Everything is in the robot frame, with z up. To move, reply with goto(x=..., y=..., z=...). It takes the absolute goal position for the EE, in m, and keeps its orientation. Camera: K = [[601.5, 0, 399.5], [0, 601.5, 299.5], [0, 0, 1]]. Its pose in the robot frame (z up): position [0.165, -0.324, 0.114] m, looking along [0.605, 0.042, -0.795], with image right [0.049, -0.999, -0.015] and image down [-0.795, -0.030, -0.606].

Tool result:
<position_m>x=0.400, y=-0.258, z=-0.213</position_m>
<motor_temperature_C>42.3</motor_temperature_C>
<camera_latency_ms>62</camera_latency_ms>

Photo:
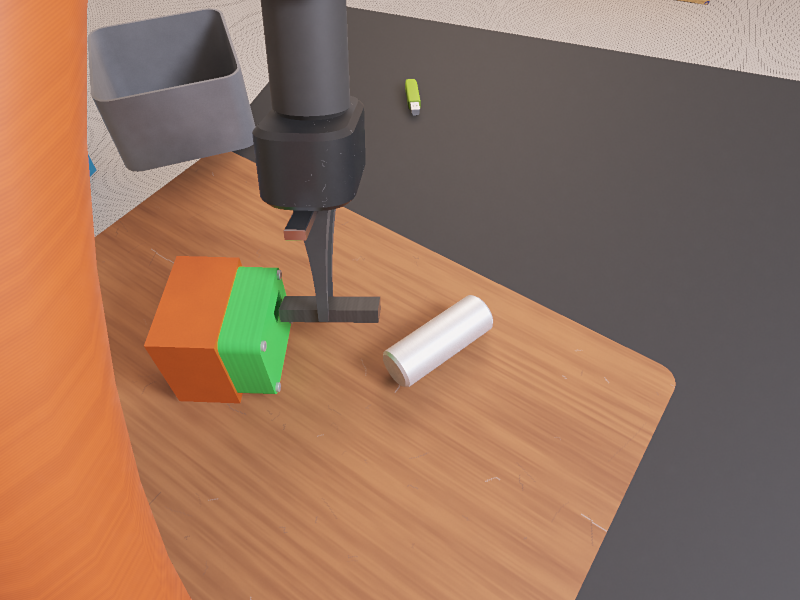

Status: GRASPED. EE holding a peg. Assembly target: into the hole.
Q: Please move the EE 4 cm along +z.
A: goto(x=0.400, y=-0.258, z=-0.173)
